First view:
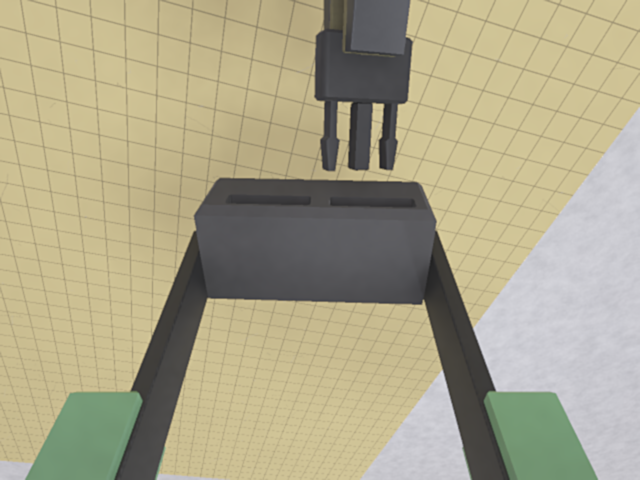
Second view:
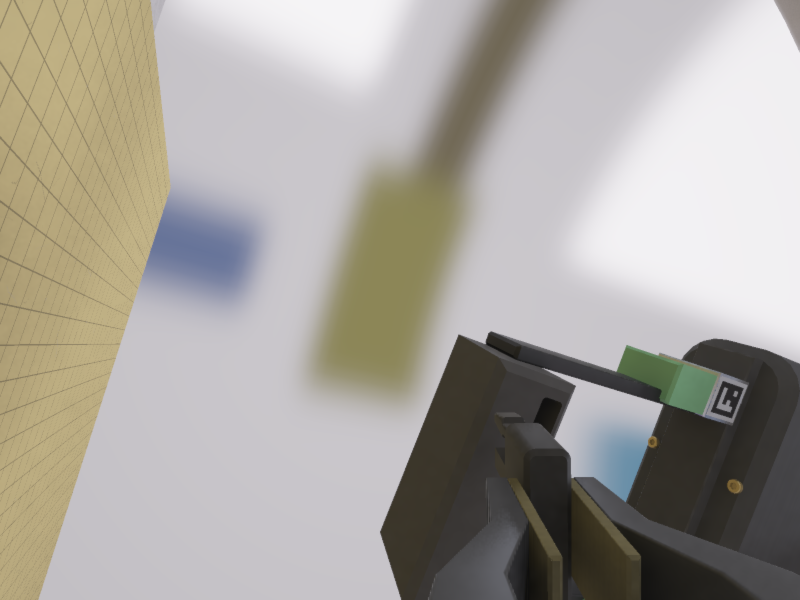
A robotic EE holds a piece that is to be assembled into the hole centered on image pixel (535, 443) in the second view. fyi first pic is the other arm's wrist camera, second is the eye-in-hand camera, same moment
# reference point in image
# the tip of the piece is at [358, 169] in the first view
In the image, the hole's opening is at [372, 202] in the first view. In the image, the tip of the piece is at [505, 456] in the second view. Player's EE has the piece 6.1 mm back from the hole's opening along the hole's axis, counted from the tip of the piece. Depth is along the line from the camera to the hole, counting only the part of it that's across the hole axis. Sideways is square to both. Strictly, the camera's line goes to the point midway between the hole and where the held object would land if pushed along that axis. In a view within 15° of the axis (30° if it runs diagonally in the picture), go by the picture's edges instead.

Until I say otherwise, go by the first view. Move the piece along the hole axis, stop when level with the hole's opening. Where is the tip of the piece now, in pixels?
[357, 186]
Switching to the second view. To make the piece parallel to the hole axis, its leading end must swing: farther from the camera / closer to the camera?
Closer
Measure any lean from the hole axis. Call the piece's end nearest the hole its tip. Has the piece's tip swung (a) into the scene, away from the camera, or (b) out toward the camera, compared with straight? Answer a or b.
a
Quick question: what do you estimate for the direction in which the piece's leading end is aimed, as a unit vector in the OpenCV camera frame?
[0.02, -0.02, 1.00]
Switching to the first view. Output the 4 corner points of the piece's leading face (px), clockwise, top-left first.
[321, 169], [385, 168], [393, 170], [328, 171]
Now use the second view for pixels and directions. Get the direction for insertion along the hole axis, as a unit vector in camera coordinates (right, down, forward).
[-0.22, -0.13, 0.97]
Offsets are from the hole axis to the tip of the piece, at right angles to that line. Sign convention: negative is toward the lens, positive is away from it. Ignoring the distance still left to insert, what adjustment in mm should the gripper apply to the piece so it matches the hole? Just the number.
8.8
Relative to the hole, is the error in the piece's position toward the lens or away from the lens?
Toward the lens
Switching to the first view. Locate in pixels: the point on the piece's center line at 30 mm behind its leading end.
[363, 71]
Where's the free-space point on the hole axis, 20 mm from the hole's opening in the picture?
[377, 139]
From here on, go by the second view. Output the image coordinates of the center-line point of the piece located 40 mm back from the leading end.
[548, 531]
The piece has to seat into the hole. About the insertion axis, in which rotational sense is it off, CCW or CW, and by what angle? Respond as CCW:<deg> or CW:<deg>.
CCW:22
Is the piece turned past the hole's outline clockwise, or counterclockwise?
counterclockwise
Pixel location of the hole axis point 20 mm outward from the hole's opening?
[576, 477]
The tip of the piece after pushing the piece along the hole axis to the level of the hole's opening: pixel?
[496, 446]
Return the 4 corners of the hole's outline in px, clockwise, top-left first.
[543, 396], [563, 403], [527, 489], [508, 483]
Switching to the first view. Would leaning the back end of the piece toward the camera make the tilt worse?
No
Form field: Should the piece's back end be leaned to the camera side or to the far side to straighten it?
The back end should be leaned 15° to the camera side.
